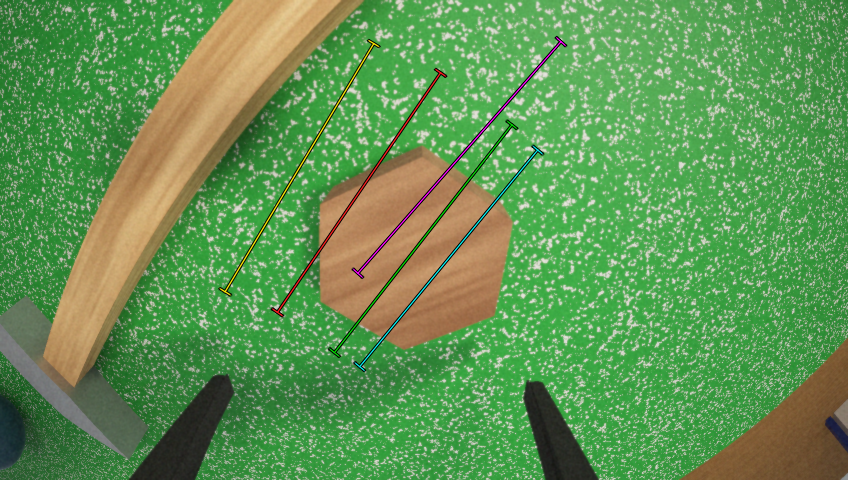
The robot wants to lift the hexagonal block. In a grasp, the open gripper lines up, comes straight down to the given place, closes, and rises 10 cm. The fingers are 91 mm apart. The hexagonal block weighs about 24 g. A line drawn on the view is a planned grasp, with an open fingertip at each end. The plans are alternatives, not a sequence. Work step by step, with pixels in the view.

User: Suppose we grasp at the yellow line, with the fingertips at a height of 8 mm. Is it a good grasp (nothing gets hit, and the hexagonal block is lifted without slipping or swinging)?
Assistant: Open fingertips: [225, 291] and [373, 43]
Way in: clear.
Between the pads: nothing. They close 9 mm to the side of it.
Answer: No.

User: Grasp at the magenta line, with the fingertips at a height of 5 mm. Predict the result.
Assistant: Open fingertips: [357, 273] and [561, 41]
Way in: a finger hits the hexagonal block at [340, 285].
Answer: A finger hits the hexagonal block on the way in.

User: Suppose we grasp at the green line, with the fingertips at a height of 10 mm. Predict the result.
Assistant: Open fingertips: [334, 352] and [511, 124]
Way in: clear.
The fingers overlap it by 8 mm from their tips.
Width at the pads: 50 mm
Once gripped, the pads press on it head-on.
Weight: about 24 g
Center of mass: [412, 250], 1 mm horizontally from the middle of where it's gripped
The pads can hold that.
Answer: It's held firmly, and lifts cleanly.
